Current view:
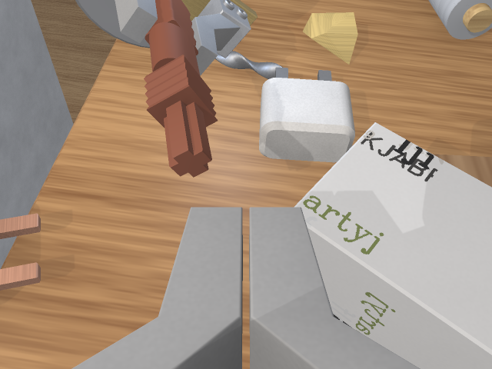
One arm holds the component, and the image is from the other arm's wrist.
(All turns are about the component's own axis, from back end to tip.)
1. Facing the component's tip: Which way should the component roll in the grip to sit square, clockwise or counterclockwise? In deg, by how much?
21.7 degrees counterclockwise

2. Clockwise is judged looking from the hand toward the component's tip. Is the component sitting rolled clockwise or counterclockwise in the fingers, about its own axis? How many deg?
21.7 degrees counterclockwise

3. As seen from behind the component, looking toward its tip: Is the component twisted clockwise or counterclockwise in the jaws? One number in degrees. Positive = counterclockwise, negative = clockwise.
+21.7
